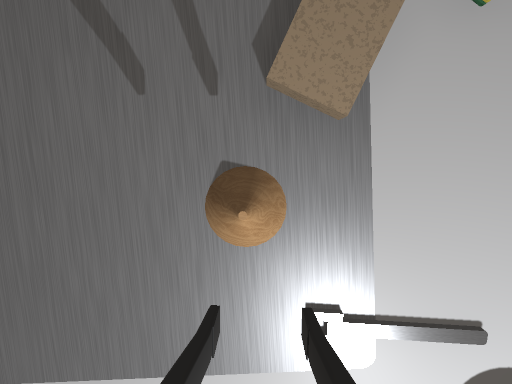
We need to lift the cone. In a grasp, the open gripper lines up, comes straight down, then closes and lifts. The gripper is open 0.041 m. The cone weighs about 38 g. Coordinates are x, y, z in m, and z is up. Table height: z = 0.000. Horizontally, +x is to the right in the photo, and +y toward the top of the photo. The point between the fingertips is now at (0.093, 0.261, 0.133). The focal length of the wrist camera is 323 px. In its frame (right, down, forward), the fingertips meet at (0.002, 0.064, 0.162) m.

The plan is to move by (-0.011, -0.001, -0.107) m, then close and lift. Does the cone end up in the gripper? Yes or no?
No

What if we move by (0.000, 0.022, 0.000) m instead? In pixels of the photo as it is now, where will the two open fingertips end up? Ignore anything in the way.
(219, 276) and (302, 278)

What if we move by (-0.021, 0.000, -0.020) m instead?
(187, 300) and (260, 302)
